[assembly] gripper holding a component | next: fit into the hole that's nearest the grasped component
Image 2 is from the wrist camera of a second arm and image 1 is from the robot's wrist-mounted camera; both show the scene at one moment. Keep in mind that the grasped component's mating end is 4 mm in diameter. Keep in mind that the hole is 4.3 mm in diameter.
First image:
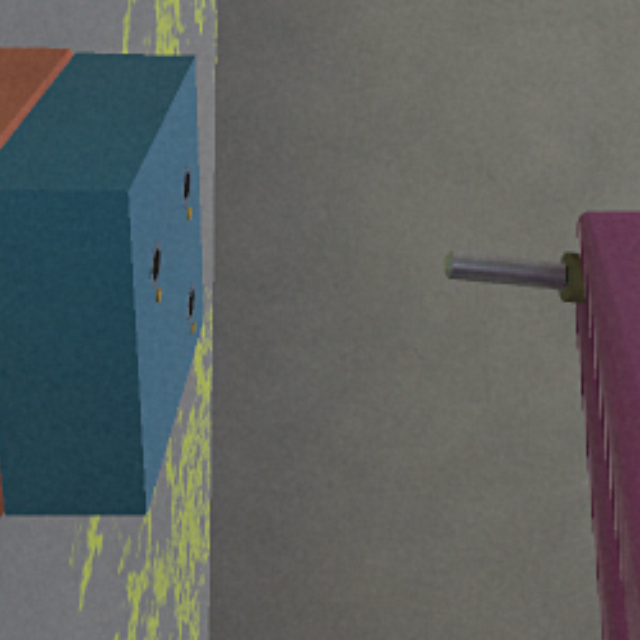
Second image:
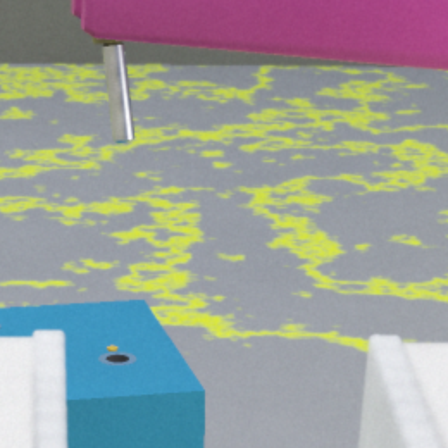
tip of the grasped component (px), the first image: (445, 264)
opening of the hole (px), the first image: (156, 264)
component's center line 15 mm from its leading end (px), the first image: (546, 274)
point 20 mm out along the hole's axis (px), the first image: (298, 266)
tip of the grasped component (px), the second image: (124, 142)
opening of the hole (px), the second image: (117, 358)
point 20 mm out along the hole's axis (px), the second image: (118, 253)
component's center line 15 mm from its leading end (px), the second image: (114, 58)
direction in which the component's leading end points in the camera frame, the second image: [0.11, 0.99, 0.06]
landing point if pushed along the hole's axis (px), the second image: (122, 360)
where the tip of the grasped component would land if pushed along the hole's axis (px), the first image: (154, 260)
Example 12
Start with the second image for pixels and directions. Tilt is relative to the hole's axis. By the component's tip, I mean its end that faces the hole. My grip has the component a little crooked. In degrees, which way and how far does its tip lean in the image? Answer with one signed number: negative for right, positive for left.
-6.9°
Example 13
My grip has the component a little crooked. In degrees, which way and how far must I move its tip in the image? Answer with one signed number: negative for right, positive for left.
6.9°
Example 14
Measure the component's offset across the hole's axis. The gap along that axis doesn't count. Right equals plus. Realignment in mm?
-1 mm
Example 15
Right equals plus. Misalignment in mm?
1 mm
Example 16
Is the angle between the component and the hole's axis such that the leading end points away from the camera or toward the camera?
toward
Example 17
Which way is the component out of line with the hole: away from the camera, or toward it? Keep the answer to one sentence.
It is out of line toward the camera.
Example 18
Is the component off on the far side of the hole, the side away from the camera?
No
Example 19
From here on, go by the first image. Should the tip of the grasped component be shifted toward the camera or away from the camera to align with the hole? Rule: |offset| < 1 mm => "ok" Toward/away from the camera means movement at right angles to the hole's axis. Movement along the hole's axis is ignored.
away
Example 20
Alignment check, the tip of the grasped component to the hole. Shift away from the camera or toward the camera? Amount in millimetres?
away, 1 mm
